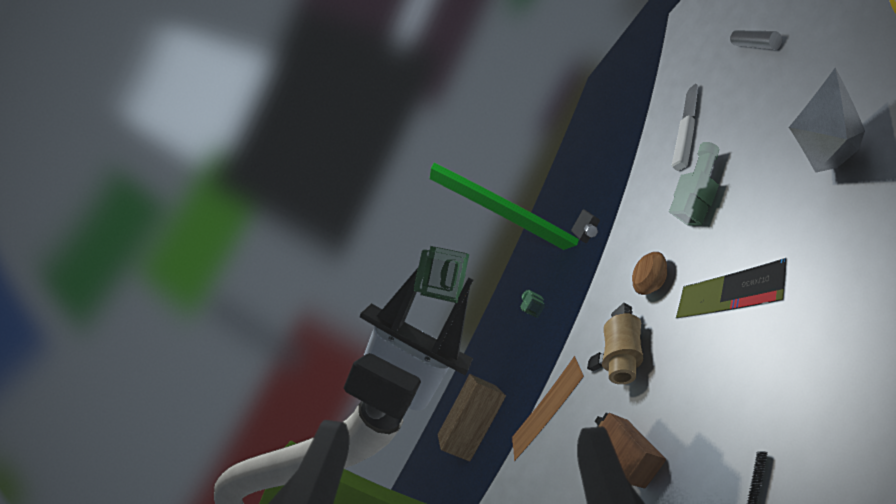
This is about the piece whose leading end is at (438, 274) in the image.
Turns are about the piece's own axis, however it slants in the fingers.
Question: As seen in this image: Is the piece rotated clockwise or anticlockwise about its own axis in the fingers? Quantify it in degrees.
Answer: Anticlockwise, 15 degrees

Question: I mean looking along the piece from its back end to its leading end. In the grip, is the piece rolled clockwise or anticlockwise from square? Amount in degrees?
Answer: Clockwise, 15 degrees
